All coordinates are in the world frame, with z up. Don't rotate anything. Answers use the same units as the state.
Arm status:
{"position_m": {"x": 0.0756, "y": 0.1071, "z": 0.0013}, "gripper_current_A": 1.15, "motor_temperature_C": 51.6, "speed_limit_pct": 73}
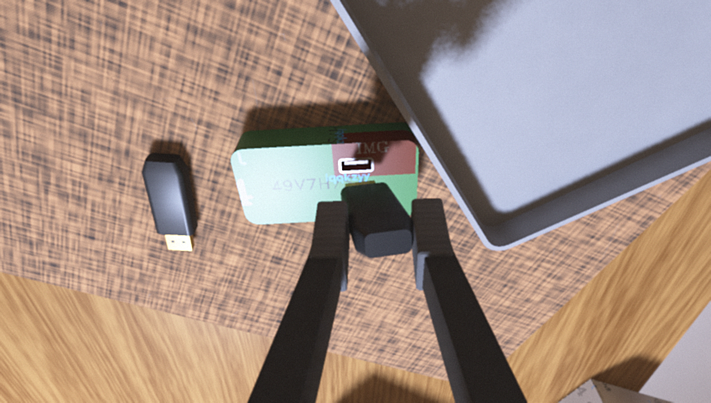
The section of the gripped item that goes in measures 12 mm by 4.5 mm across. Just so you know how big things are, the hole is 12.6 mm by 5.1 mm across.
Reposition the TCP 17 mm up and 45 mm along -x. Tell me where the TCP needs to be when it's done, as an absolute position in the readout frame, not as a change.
{"x": 0.0306, "y": 0.1071, "z": 0.0183}
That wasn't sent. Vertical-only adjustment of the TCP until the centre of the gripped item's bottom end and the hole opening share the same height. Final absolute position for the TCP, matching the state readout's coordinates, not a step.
{"x": 0.0756, "y": 0.1071, "z": -0.0085}
